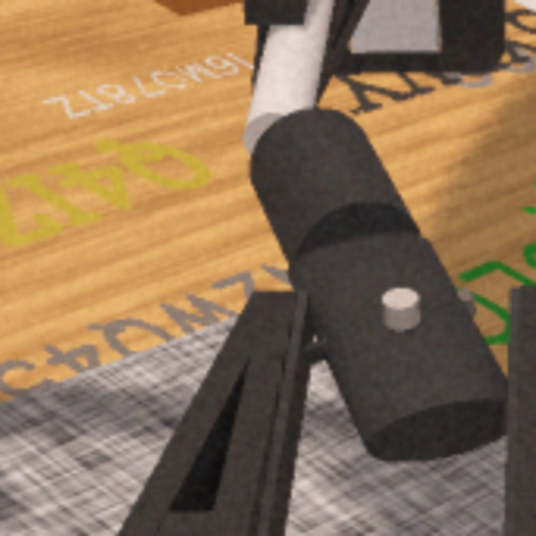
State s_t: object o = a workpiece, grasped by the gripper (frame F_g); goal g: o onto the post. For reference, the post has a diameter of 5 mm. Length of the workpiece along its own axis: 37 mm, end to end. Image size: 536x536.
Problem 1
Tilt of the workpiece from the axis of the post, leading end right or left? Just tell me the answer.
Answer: Left
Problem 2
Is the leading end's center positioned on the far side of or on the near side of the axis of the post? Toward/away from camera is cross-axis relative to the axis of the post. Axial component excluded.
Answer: Near side
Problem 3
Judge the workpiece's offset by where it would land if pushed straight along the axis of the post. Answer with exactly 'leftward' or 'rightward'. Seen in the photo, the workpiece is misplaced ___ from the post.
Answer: rightward
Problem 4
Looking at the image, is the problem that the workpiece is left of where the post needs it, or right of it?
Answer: It's right of it.
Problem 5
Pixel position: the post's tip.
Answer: [275, 140]
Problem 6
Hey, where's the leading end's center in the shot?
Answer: [309, 161]
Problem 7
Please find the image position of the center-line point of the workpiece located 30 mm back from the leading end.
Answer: [416, 371]
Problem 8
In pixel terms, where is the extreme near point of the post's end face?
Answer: [280, 113]
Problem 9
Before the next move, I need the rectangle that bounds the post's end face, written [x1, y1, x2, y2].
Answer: [243, 112, 306, 167]
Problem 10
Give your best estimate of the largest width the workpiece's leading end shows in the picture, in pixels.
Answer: 125 px
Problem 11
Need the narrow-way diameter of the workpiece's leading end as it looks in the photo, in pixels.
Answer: 106 px
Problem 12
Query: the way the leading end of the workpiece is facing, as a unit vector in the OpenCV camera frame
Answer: [-0.35, -0.53, 0.77]
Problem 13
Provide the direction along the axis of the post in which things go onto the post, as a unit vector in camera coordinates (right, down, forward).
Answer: [-0.02, -0.56, 0.83]
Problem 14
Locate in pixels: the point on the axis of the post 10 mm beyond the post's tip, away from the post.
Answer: [261, 204]
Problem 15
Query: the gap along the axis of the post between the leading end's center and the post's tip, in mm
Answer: 4.0 mm
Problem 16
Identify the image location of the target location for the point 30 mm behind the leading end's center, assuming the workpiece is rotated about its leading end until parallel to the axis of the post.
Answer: [268, 383]
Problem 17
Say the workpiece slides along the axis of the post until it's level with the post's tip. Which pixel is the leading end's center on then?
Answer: [314, 136]
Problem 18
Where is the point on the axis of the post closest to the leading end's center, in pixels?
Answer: [269, 165]
